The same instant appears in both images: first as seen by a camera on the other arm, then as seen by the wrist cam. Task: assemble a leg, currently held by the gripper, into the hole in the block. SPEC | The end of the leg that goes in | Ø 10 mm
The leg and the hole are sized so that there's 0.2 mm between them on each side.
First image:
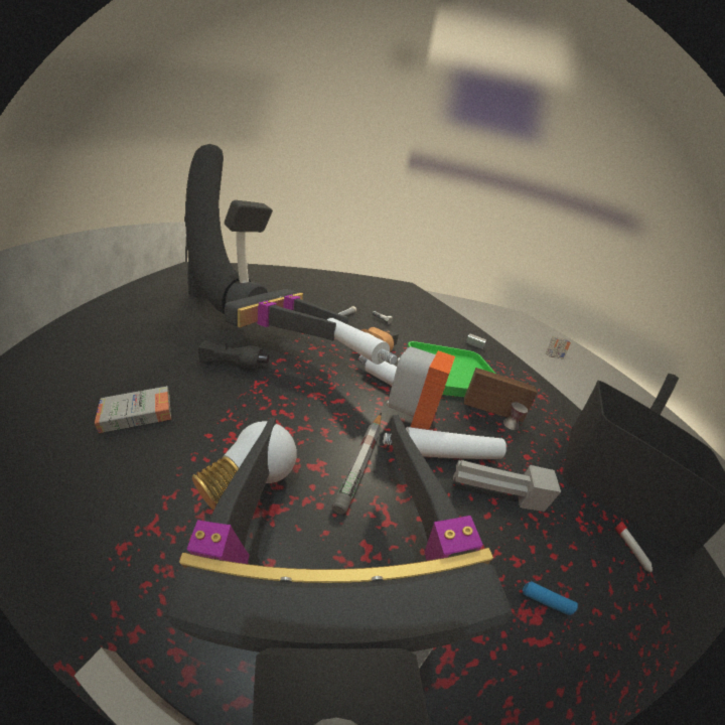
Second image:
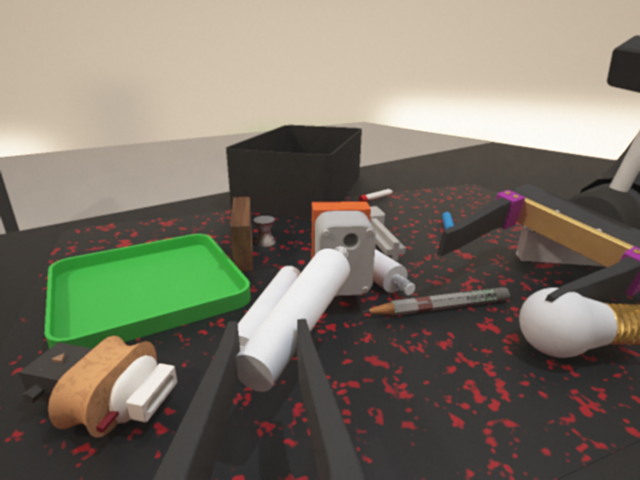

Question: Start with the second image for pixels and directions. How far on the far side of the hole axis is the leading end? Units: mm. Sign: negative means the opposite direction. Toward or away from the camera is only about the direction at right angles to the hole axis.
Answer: +0.8
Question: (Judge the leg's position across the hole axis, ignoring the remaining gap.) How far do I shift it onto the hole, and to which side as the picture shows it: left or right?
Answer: 8.9 mm to the right
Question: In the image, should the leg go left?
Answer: No
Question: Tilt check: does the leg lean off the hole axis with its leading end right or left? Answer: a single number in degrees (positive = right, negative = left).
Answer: +27
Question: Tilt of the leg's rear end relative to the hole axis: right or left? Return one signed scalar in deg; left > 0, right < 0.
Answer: +27
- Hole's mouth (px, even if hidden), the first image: [401, 362]
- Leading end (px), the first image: [393, 360]
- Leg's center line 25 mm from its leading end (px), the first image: [376, 350]
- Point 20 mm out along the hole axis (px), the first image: [381, 356]
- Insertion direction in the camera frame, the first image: [0.90, 0.32, -0.29]
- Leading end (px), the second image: [341, 252]
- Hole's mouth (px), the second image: [351, 241]
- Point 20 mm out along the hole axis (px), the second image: [356, 253]
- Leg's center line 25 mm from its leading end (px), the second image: [327, 271]
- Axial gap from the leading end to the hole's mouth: 9.9 mm
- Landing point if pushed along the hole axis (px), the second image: [339, 246]
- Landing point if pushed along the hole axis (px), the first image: [403, 363]
